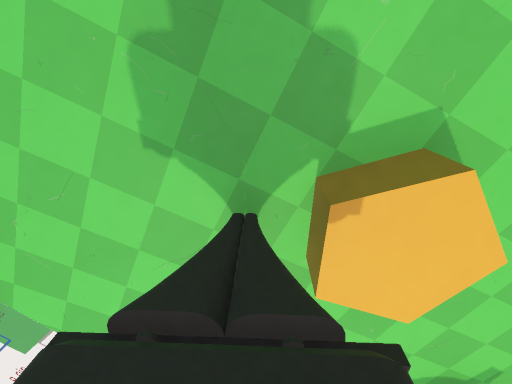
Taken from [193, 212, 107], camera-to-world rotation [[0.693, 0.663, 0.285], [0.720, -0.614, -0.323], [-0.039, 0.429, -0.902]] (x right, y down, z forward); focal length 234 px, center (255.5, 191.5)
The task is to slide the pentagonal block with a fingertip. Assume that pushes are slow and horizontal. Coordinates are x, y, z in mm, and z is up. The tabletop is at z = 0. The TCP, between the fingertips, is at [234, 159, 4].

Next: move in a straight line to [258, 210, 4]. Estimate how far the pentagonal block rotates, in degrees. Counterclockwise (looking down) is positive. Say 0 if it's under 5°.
-23

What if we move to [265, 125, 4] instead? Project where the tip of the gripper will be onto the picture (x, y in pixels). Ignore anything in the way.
[240, 285]
